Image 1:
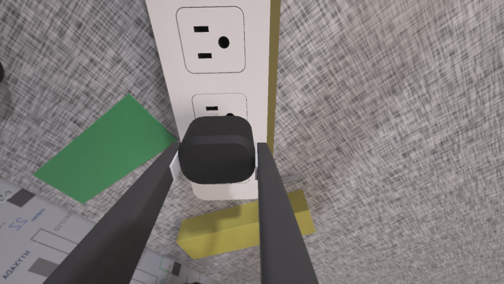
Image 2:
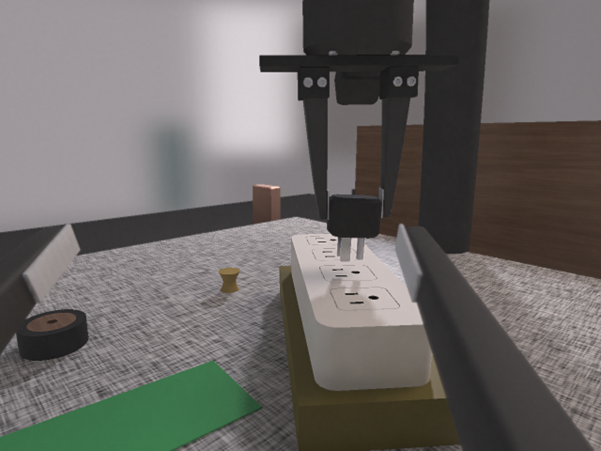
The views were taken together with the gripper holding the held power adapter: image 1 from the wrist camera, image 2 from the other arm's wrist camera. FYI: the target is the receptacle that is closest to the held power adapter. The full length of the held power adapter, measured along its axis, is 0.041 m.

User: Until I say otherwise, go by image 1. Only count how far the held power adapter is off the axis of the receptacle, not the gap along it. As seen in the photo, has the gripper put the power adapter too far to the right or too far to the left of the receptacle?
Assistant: It has put it too far to the right.
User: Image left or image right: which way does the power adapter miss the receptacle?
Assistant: Image right
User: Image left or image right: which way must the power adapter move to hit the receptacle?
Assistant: Image left
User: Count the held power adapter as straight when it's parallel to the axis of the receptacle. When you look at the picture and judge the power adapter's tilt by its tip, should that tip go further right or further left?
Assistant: The tip should go further right.
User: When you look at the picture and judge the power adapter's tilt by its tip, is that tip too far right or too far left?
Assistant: The tip is too far left.
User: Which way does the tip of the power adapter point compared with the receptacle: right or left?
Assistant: Left
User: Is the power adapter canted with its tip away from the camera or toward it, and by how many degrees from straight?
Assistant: Tip away from the camera, 3°
